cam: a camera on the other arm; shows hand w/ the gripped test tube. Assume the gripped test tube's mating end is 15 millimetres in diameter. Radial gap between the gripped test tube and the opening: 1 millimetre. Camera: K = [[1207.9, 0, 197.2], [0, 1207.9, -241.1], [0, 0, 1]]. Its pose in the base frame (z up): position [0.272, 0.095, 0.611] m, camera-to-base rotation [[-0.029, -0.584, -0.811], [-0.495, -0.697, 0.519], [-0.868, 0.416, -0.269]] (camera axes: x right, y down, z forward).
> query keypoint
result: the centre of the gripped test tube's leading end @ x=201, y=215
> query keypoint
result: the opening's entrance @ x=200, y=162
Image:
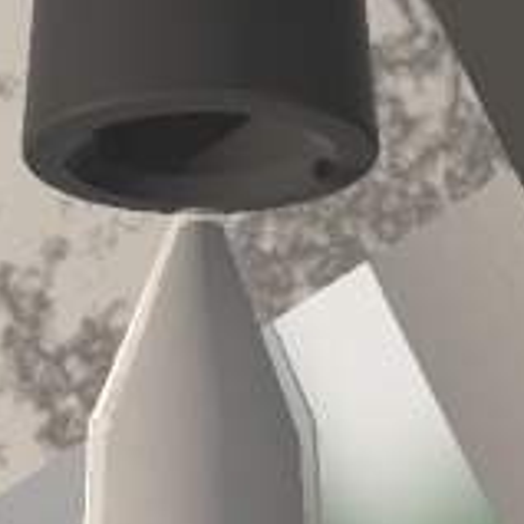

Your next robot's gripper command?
It's lined up and straight, so guide it straight in.

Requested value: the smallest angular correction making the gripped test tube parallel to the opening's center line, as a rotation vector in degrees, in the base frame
[0, 0, 0]

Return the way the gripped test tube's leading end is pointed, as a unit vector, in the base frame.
[-0.02, 0.87, -0.49]
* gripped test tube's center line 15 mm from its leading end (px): x=202, y=452
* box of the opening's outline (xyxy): [86, 121, 314, 197]
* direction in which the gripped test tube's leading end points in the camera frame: [-0.01, -0.80, 0.60]
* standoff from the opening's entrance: 3.9 mm
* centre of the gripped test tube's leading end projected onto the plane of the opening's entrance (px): x=200, y=162
